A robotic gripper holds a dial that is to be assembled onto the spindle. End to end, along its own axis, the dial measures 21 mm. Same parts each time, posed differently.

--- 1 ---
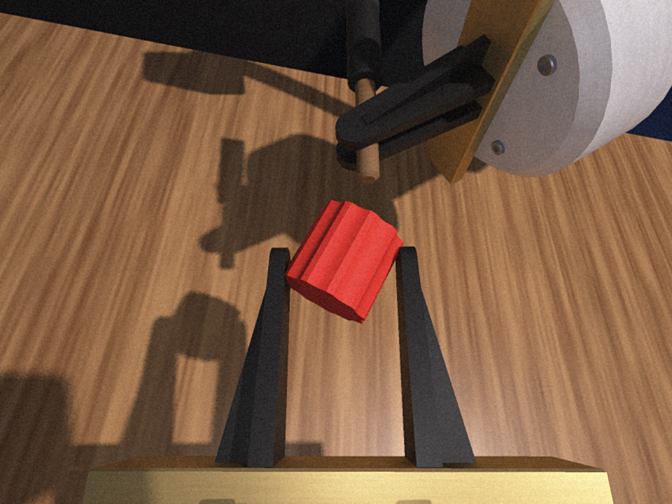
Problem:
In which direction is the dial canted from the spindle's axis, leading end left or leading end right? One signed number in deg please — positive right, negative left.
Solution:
28

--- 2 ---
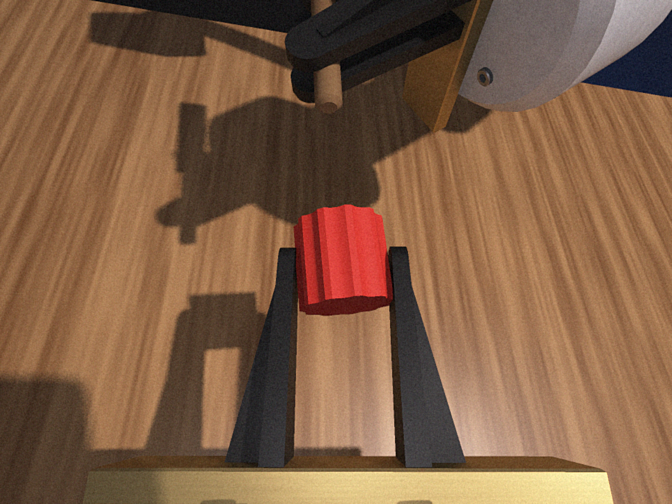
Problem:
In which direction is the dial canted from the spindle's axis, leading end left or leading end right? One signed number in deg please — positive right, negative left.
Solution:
-3

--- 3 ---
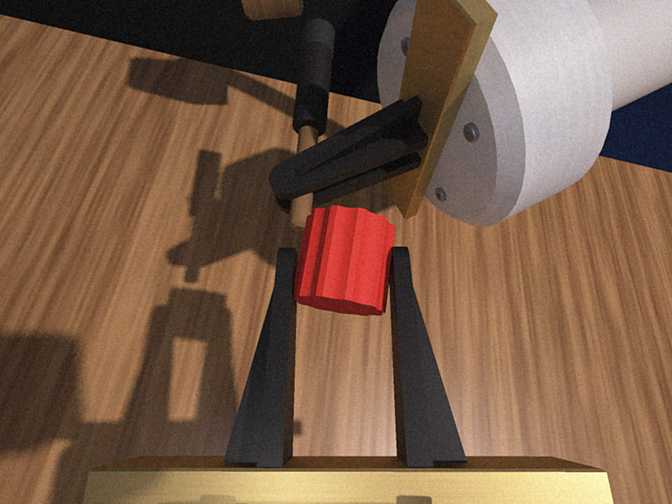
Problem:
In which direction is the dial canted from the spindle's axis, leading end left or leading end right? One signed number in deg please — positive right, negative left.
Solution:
5

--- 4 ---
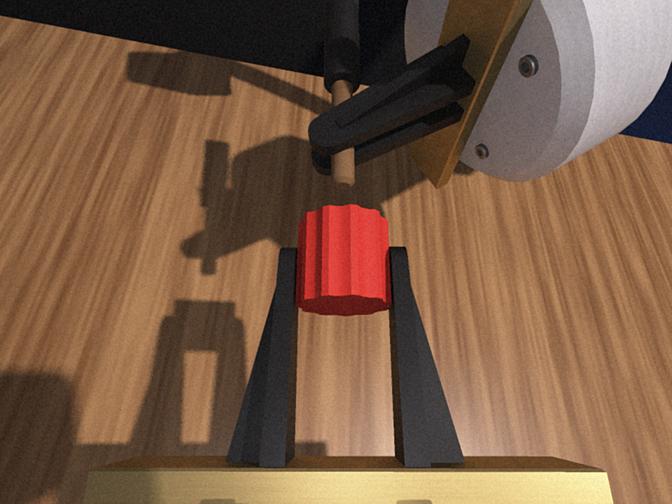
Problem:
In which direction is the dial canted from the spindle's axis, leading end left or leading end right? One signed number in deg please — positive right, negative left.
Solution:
0

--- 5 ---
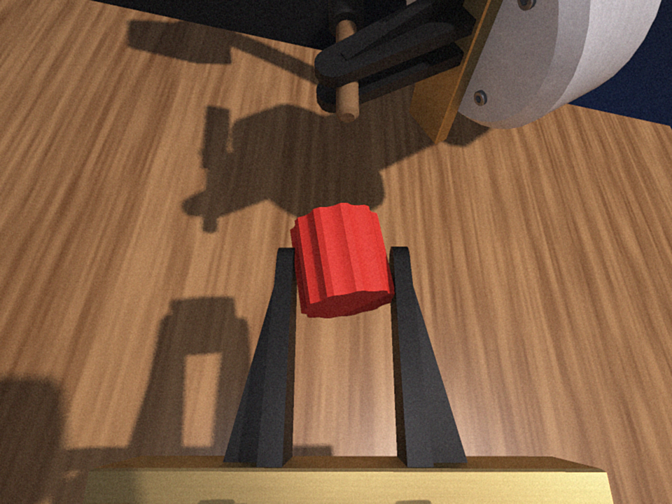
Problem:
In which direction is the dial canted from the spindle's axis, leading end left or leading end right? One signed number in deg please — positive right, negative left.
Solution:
-9

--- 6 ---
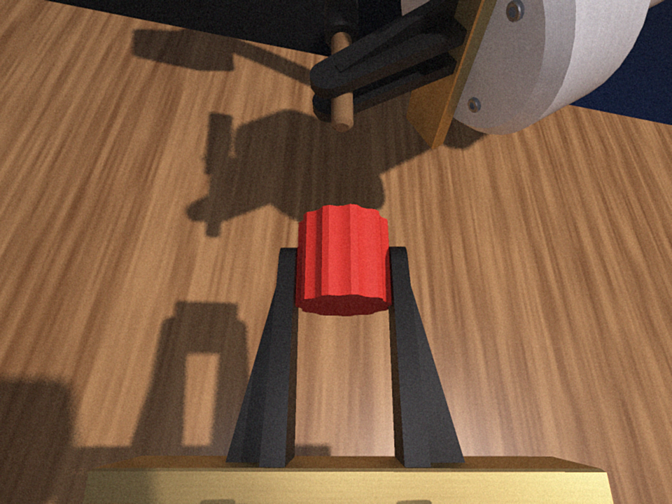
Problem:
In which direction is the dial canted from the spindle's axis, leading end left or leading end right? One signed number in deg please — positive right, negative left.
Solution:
0
